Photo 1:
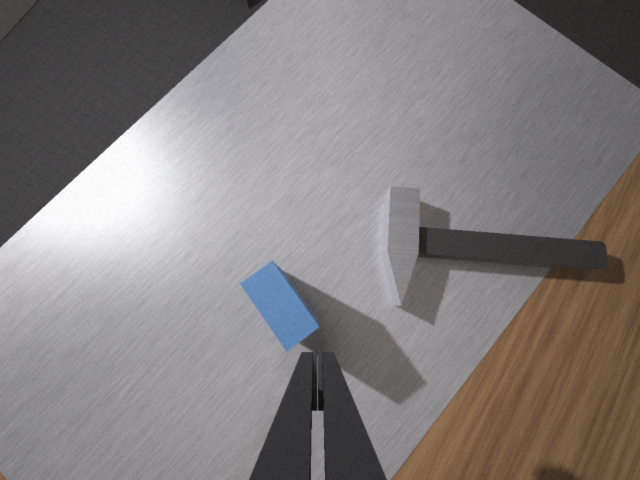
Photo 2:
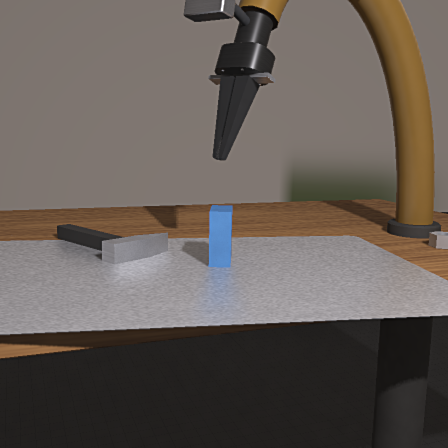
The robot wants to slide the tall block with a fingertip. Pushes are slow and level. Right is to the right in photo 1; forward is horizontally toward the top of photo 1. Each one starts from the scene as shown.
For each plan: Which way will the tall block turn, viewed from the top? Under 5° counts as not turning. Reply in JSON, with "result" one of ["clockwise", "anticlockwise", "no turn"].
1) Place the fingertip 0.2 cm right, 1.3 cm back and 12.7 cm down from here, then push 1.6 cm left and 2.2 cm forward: {"result": "no turn"}
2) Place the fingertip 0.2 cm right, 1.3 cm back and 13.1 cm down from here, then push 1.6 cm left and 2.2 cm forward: {"result": "no turn"}
